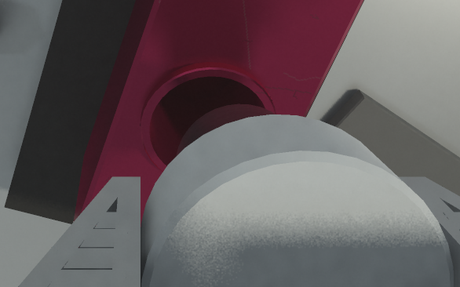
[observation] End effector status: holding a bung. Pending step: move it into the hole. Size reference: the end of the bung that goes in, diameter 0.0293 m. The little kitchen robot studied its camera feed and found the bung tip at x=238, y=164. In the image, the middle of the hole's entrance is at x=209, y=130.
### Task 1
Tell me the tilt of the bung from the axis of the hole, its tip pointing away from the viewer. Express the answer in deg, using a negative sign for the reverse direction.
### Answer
11
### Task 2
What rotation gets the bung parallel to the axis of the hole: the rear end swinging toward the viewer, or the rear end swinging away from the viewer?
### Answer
away
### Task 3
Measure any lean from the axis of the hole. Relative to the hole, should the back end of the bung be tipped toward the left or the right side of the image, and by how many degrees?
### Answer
Toward the left side, 3 degrees
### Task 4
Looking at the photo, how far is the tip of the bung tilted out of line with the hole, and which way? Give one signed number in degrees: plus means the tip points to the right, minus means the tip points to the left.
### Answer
-3°
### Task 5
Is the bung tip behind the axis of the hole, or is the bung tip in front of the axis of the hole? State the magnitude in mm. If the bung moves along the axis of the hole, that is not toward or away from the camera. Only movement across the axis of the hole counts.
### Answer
6.0 mm in front
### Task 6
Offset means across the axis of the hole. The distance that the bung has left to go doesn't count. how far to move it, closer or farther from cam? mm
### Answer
farther, 6.0 mm
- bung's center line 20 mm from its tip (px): x=258, y=210
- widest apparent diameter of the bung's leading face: 127 px
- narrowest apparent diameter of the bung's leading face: 117 px
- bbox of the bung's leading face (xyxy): [175, 104, 301, 222]
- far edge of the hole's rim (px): x=220, y=177
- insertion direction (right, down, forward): [0.00, -0.40, 0.92]
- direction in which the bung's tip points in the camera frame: [-0.01, -0.20, 0.98]
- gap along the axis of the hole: 25.2 mm
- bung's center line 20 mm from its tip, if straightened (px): x=256, y=230
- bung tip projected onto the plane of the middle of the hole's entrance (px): x=222, y=105
